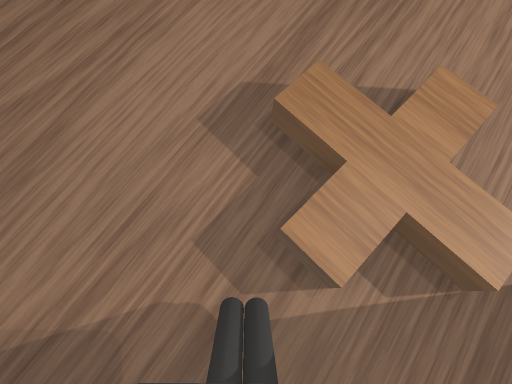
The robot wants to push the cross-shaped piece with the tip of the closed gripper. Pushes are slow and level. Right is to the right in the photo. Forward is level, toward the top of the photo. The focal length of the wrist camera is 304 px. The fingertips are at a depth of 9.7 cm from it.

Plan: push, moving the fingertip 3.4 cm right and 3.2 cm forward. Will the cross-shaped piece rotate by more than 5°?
No.
